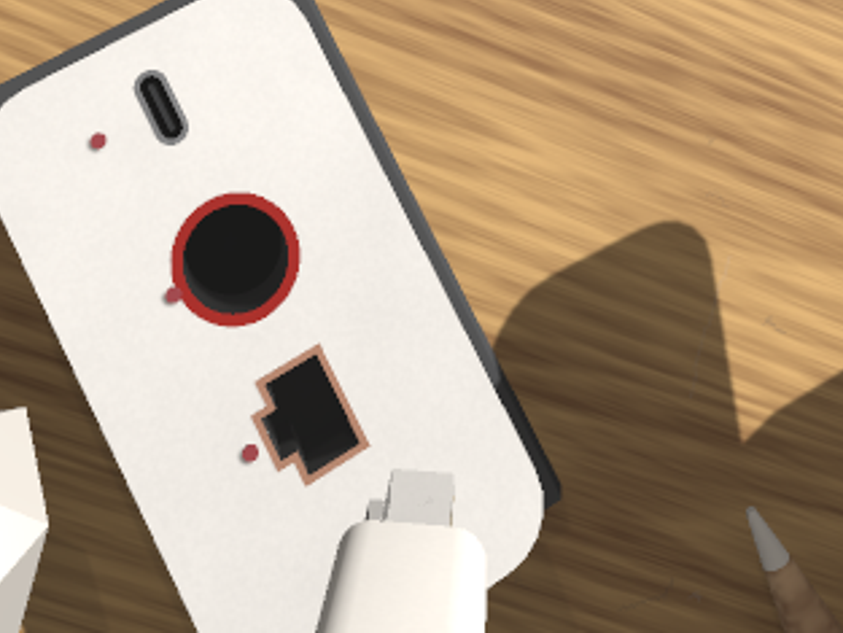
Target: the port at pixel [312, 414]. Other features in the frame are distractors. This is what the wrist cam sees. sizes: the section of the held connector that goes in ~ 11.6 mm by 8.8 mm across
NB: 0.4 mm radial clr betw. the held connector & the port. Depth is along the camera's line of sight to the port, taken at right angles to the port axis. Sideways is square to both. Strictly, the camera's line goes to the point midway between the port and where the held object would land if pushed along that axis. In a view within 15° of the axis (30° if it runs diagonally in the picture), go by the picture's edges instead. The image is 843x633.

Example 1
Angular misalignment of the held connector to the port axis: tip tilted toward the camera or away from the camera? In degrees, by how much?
1° toward
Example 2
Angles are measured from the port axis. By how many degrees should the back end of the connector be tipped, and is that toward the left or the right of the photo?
15°, toward the right.
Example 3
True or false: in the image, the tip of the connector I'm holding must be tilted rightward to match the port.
False
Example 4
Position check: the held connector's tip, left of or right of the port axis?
Right
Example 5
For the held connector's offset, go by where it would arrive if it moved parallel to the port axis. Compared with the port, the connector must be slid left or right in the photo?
Left
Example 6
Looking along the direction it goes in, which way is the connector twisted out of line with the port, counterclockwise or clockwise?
It's twisted 31° clockwise out of line.
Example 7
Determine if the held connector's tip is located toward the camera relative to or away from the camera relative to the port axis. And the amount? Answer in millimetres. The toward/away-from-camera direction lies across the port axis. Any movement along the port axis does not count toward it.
8.0 mm away
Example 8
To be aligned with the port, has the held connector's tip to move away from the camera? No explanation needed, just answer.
No
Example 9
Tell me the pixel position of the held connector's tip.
(420, 527)
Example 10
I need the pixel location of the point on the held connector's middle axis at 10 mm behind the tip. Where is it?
(413, 577)
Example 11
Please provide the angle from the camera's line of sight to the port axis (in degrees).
15
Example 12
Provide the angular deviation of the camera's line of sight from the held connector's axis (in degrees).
25
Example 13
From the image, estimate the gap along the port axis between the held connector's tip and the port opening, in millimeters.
26.6
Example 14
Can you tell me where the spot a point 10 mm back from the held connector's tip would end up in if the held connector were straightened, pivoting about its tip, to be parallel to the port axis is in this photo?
(437, 563)
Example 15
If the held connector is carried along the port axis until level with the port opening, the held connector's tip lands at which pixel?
(384, 451)
